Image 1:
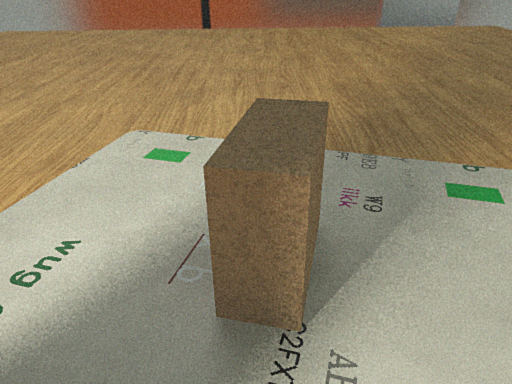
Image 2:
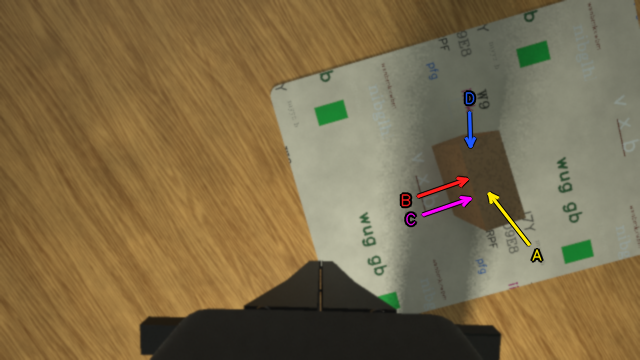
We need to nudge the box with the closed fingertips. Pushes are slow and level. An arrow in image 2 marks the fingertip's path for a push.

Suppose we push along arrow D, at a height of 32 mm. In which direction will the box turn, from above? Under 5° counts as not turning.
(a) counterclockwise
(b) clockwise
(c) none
c
